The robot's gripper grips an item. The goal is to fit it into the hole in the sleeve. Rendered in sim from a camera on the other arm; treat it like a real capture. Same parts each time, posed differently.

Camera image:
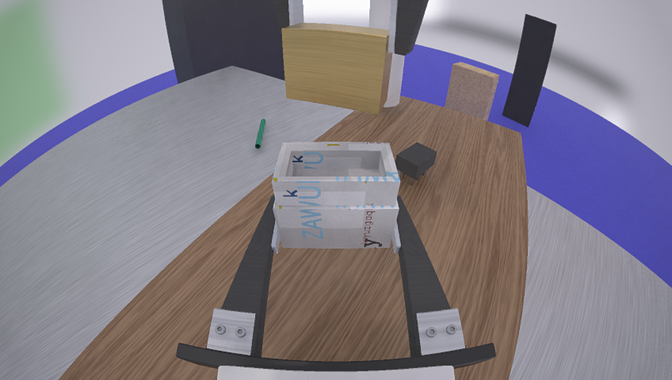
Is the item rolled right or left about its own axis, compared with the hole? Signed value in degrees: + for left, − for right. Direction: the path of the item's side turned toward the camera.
21.4
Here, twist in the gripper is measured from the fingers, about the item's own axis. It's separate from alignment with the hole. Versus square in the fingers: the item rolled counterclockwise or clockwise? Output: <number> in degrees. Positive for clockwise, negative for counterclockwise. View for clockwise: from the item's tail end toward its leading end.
-9.6
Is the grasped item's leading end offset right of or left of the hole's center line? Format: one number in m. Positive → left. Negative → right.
-0.0003
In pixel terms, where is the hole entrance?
[336, 158]

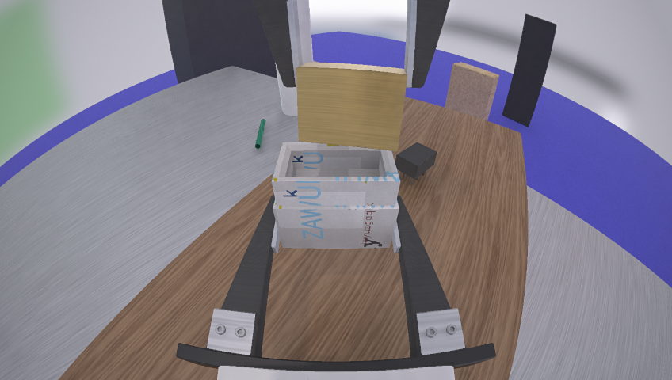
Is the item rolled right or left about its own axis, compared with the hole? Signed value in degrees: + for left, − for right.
10.0
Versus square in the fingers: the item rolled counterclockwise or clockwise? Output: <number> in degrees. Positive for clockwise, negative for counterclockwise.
5.4
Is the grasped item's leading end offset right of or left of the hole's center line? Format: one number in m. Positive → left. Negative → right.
-0.0052
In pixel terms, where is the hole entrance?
[336, 158]

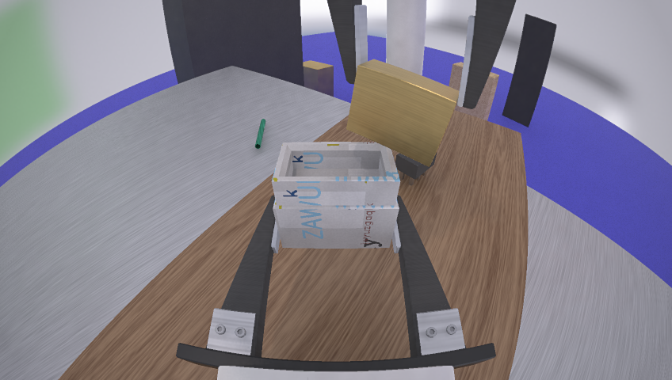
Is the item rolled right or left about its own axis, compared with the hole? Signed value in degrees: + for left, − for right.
30.9
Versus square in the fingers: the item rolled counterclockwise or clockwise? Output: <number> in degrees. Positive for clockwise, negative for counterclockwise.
-0.2
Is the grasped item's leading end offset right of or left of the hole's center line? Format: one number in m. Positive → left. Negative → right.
-0.0223
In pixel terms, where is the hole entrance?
[336, 158]

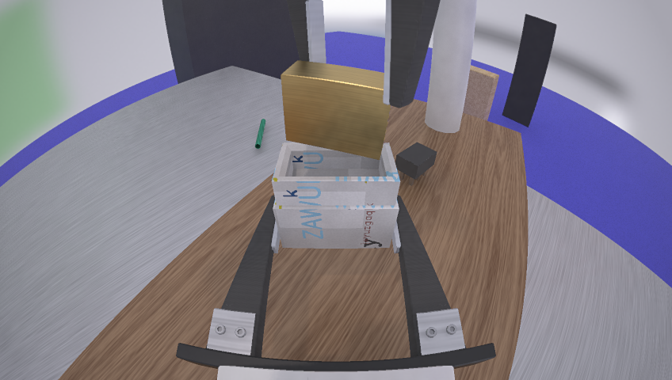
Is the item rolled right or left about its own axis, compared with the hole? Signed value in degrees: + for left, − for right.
15.4
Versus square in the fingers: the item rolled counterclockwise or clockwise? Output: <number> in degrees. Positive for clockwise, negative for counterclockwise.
-31.5
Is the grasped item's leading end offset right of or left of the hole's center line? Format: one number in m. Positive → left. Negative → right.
-0.0001
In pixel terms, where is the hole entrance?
[336, 158]

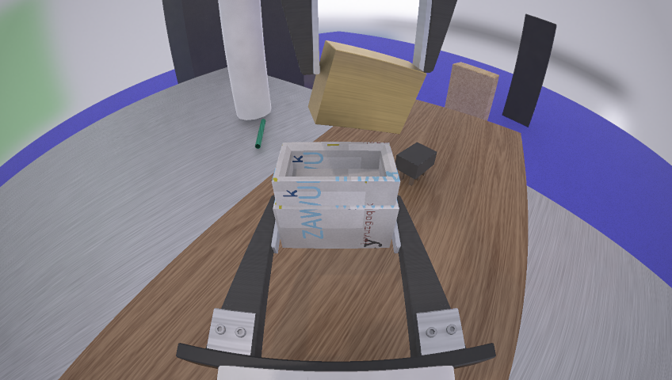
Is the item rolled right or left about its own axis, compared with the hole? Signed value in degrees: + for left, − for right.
-16.0
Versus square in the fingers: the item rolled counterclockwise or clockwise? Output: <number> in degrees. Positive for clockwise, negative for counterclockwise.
-6.0
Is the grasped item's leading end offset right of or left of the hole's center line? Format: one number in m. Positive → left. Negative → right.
-0.0072
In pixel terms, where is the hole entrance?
[336, 158]

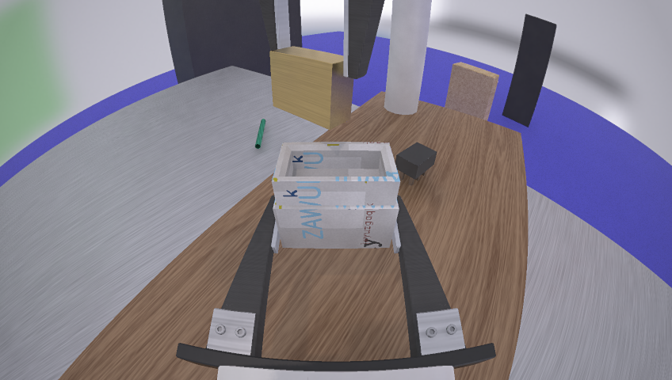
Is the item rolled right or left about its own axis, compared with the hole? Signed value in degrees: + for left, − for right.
39.7
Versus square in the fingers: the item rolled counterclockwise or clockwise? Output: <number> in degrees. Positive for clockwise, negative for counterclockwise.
0.0
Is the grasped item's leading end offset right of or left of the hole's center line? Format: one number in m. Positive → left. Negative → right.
0.0106
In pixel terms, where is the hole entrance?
[336, 158]

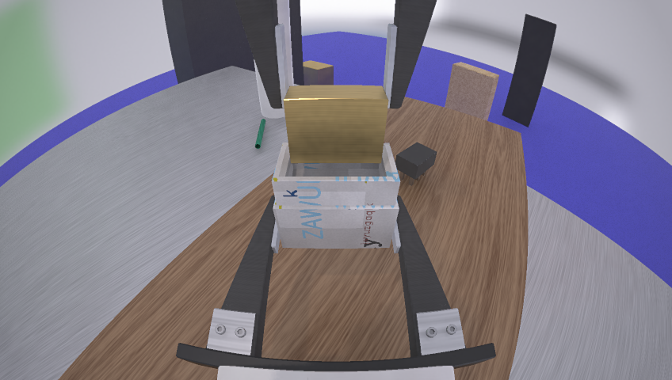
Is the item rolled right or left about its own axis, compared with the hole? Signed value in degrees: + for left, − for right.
0.0
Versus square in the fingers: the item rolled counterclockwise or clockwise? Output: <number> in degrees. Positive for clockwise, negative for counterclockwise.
0.0
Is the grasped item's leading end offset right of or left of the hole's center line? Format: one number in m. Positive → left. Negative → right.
0.0000
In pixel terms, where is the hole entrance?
[336, 158]

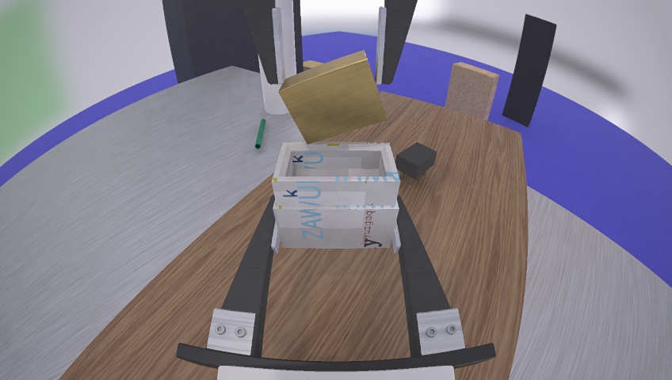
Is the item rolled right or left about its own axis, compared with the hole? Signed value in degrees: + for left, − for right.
2.1
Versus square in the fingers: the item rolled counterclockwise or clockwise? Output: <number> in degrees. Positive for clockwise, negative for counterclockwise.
0.5
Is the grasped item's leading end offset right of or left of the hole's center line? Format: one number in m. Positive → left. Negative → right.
-0.0041
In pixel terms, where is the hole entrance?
[336, 158]
